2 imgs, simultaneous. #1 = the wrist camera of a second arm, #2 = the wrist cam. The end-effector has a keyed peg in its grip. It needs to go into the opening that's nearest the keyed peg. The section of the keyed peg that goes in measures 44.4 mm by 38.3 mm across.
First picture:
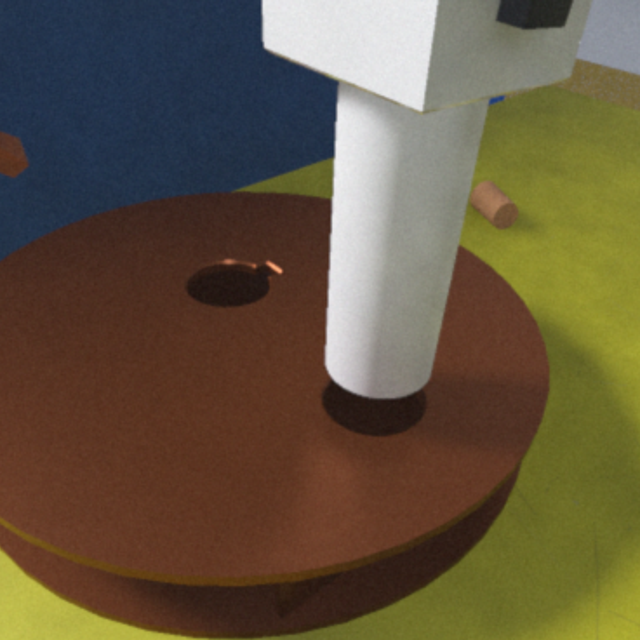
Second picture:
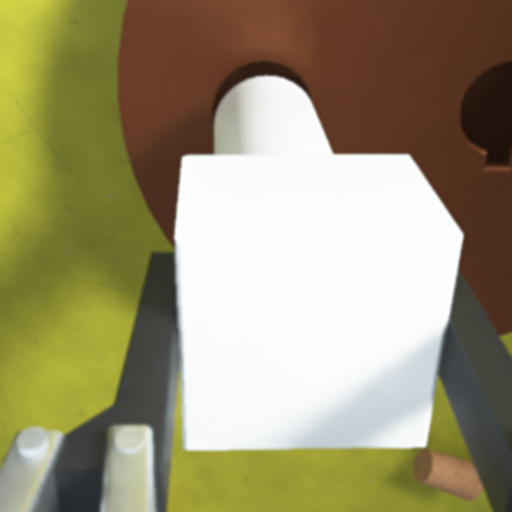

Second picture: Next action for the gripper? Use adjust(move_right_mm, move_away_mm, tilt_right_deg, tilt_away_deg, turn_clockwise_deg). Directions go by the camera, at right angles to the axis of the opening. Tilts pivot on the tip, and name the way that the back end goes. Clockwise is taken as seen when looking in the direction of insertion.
adjust(-0.1, 0.0, 0, 0, 0)
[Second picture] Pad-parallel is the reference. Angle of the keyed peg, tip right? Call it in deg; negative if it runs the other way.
-1
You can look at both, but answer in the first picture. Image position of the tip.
(378, 362)
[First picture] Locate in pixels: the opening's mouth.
(374, 397)
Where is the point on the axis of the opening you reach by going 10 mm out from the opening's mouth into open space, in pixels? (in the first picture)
(376, 378)
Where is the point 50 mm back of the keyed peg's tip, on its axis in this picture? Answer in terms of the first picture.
(395, 233)
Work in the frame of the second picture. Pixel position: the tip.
(265, 125)
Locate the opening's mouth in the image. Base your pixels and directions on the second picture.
(261, 111)
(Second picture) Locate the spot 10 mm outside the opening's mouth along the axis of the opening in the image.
(263, 119)
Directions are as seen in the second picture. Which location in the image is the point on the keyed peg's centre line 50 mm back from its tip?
(276, 180)
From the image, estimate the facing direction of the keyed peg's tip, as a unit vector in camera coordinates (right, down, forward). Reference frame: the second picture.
[-0.02, -0.45, 0.89]
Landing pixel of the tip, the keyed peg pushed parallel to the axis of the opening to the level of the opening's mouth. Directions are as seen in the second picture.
(262, 111)
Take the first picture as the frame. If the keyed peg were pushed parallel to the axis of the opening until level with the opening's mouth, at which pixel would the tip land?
(374, 397)
